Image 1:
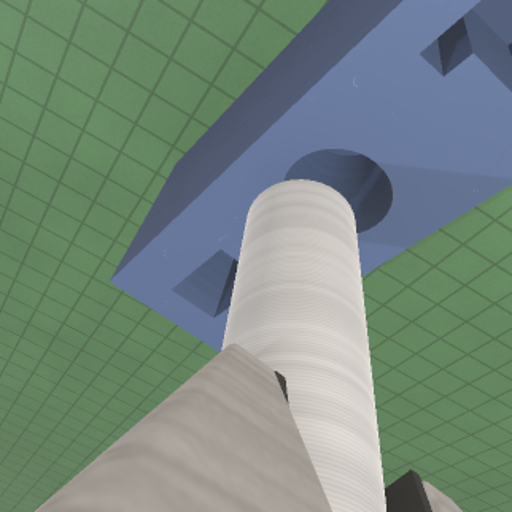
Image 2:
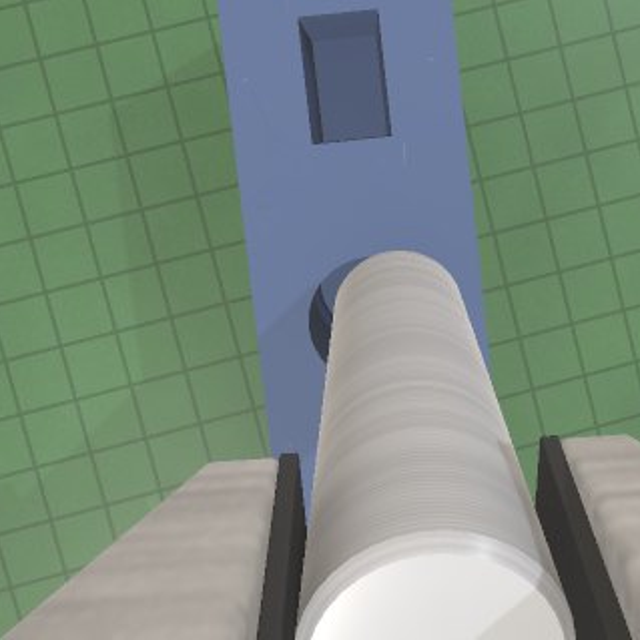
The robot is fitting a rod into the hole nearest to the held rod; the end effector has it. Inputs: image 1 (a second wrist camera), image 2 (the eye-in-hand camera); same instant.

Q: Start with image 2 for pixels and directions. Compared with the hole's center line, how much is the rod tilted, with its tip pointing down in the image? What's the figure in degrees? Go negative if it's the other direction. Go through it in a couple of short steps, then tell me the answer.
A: Tip at x=398, y=309
30 mm back along its center line: x=413, y=452
If it were straight, that would be at x=414, y=400
The difference has a component of 53.0 px down in the image
At about 11.54 px/mm, that's 53.0 / 11.54 = 4.6 mm
Its tail end leans asin(4.6 / 30) = 9° that way, so its tip points up in the image
Answer: -9
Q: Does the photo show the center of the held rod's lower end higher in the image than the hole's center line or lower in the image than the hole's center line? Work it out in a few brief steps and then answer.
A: Tip at x=398, y=309, hole at x=372, y=320
Gap along the axis ≈ 7.9 mm
Pushed straight in, it lands at x=395, y=294
Its miss has a component of 24.8 px up in the image
Scale that way ≈ 7.05 px/mm
Offset = 24.8 / 7.05 = 3.5 mm
Answer: higher
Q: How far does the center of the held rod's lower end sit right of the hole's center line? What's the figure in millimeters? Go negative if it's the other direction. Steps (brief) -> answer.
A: Tip at x=398, y=309, hole at x=372, y=320
Gap along the axis ≈ 7.9 mm
Pushed straight in, it lands at x=395, y=294
Its miss has a component of 23.5 px right
Scale that way ≈ 7.11 px/mm
Offset = 23.5 / 7.11 = 3.3 mm
Answer: 3.3
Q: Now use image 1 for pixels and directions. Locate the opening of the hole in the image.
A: x=336, y=194
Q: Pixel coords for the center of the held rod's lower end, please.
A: x=300, y=222
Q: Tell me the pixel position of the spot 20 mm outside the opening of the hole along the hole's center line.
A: x=324, y=285
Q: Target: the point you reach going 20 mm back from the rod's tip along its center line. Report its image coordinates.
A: x=296, y=318
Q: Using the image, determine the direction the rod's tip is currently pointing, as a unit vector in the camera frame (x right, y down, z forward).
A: [0.07, -0.52, 0.85]
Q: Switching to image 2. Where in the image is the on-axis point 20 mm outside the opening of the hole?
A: x=373, y=369
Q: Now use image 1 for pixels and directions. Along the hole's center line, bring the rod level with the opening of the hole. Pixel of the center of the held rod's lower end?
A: x=307, y=191
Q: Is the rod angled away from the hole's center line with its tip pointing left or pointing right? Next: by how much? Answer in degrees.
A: left, 6°
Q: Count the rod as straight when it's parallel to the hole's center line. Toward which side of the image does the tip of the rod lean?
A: Left
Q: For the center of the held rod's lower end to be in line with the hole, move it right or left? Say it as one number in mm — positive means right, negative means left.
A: 4.8
